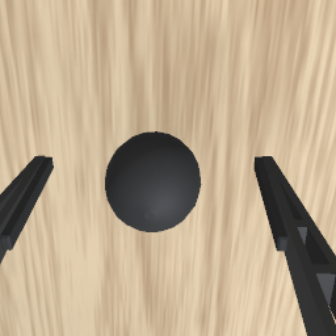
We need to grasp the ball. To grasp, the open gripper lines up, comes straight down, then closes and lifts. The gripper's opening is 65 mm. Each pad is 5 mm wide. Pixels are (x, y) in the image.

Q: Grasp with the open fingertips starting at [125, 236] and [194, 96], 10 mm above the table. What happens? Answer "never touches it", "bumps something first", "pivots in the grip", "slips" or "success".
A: success
